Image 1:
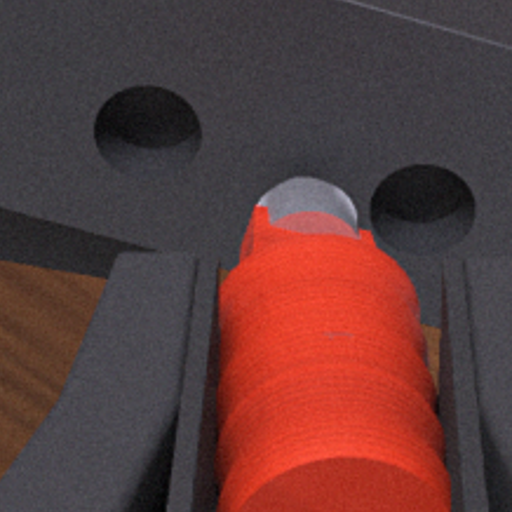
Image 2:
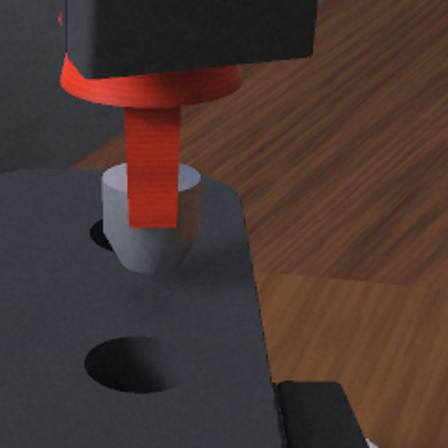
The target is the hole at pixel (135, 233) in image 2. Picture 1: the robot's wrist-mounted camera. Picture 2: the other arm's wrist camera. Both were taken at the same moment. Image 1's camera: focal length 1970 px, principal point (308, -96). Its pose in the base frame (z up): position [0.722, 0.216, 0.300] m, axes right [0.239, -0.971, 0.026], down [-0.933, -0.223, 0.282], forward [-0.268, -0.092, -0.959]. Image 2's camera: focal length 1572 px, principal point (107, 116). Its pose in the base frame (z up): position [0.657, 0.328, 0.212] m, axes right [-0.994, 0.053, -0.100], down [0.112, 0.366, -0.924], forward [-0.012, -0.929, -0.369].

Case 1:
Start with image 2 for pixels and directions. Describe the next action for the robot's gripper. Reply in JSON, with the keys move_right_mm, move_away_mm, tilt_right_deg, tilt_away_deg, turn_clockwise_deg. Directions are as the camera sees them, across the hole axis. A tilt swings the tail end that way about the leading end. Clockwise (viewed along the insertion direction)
{"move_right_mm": -1.6, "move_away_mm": 10.6, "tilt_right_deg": 2, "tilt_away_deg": -4, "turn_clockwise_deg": 0}
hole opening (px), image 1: (422, 210)
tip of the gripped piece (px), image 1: (302, 205)
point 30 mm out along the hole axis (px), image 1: (437, 425)
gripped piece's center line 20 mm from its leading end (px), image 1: (317, 340)
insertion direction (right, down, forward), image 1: [0.02, -0.39, 0.92]
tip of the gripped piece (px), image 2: (151, 261)
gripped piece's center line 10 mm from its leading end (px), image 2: (151, 161)
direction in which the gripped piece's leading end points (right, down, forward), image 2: [0.01, 0.95, 0.31]
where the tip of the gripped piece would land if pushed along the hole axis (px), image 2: (151, 284)
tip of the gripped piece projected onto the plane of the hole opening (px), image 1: (302, 190)
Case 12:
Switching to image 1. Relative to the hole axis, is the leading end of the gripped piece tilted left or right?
left
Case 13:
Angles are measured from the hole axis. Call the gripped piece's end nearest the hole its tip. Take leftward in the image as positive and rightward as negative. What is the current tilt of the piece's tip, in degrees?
5°
